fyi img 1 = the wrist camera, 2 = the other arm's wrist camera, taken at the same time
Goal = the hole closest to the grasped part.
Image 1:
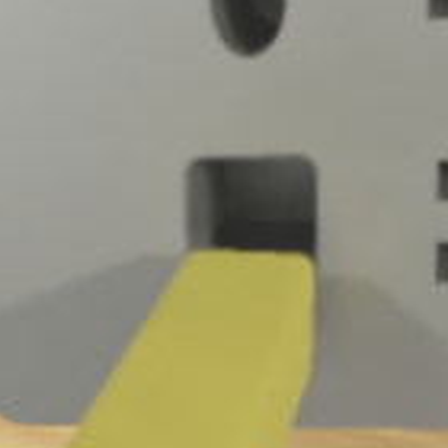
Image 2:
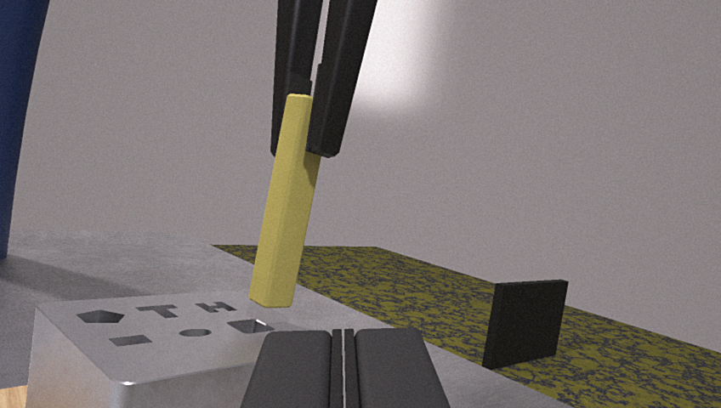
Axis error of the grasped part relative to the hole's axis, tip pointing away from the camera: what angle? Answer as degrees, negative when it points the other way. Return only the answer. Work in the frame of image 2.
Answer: 0
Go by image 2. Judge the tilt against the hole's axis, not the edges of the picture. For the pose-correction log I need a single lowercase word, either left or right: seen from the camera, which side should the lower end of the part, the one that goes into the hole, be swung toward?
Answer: right
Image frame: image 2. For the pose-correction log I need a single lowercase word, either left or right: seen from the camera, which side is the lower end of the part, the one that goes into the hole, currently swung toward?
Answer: left
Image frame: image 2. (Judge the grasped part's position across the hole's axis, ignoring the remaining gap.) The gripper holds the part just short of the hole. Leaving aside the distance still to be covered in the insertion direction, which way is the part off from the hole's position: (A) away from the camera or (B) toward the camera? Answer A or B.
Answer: A
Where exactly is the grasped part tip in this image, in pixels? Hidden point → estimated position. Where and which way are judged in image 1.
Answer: (248, 313)
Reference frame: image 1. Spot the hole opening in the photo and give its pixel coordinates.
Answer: (251, 223)
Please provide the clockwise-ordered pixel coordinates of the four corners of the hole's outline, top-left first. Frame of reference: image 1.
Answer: (185, 159), (315, 157), (316, 286), (188, 287)
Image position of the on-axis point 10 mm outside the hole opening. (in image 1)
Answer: (242, 240)
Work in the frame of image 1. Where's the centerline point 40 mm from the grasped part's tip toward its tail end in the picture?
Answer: (192, 431)
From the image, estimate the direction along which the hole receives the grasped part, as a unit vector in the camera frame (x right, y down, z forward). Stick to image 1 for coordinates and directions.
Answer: [0.18, -0.33, 0.93]
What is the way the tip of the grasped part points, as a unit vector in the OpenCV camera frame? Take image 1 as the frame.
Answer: [0.20, -0.37, 0.91]
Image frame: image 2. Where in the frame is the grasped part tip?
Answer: (269, 303)
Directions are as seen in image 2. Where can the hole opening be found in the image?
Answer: (250, 326)
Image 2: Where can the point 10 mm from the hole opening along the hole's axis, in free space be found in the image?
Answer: (253, 302)
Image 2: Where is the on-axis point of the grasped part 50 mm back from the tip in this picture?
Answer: (292, 189)
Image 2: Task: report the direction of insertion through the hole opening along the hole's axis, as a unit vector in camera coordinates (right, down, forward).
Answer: [-0.15, 0.99, 0.07]
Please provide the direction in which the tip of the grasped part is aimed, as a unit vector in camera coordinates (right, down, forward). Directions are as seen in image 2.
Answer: [-0.20, 0.98, 0.06]
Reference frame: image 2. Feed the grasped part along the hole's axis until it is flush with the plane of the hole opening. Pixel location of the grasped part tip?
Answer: (266, 323)
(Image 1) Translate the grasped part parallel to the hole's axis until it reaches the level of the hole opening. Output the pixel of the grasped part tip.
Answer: (256, 295)
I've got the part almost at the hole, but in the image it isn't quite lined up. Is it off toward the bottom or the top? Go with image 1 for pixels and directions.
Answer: bottom
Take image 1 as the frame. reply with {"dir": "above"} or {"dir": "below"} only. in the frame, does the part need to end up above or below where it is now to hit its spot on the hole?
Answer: {"dir": "above"}
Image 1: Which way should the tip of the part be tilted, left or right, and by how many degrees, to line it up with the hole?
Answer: Left, 2 degrees
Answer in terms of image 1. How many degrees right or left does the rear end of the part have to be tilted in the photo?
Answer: 2° right.
